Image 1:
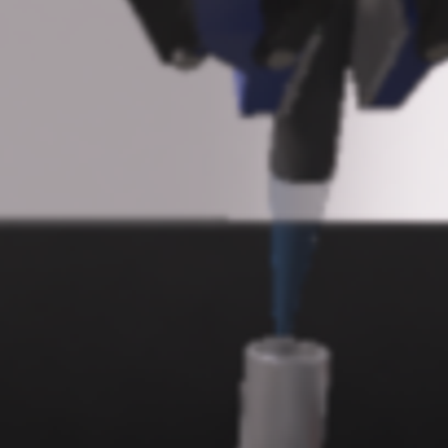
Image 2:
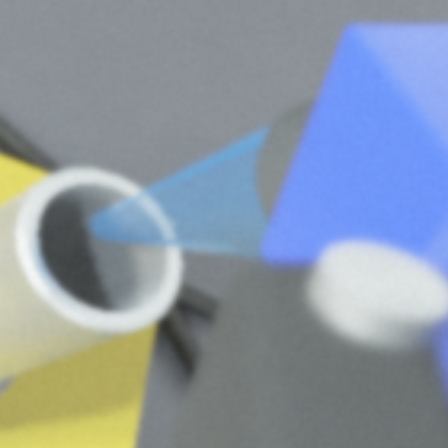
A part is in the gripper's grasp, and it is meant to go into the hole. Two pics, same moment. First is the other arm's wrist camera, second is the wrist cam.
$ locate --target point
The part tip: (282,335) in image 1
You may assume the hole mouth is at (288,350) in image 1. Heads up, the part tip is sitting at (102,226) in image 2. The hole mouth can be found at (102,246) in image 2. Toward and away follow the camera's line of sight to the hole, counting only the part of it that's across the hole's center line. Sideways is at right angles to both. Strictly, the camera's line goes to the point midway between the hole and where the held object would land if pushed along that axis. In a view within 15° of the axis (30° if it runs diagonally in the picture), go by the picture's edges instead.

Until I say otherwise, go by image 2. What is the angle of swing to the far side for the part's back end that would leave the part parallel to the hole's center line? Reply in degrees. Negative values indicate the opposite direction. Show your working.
Tip at (102,226)
20 mm back along its center line: (235,204)
If it were straight, that would be at (230,160)
The difference has a component of 18.1 px to the near side
At about 11.12 px/mm, that's 18.1 / 11.12 = 1.6 mm
Its back end leans asin(1.6 / 20) = 5° that way, so its tip points to the far side
Answer: +5

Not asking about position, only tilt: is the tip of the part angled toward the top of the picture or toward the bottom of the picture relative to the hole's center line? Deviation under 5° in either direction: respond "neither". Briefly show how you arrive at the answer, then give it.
Tip at (102,226)
20 mm back along its center line: (235,204)
If it were straight, that would be at (230,160)
The difference has a component of 41.8 px toward the bottom of the picture
At about 13.72 px/mm, that's 41.8 / 13.72 = 3.0 mm
Its back end leans asin(3.0 / 20) = 9° that way, so its tip points toward the top of the picture
Answer: up

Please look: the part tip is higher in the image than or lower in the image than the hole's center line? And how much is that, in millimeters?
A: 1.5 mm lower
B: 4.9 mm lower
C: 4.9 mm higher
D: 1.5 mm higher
D

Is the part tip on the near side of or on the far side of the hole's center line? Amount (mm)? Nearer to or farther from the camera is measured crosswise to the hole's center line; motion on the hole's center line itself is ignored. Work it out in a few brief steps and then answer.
Image 2: tip at (102,226), hole at (102,246)
Image 1: tip at (282,335), hole at (288,350)
Let g be the gap along the axis, d the offset away from image 2's camera, and s the offset downward in image 2
s ≈ -1.5 mm
In image 2 it looks 1.0 mm out along the axis: 0.53 g + 0.85 d + 0.01 s = 1.0
In image 1 it looks 2.6 mm out along the axis: 0.97 g + 0.16 d - 0.19 s = 2.6
Solving: g = 2.4 mm, d = -0.3 mm
Answer: 0.3 mm to the near side
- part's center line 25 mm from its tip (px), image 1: (297,209)
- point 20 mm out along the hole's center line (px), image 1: (296,244)
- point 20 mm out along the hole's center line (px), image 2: (227,185)
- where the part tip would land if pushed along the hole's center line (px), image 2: (89,233)
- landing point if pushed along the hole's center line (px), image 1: (281,348)
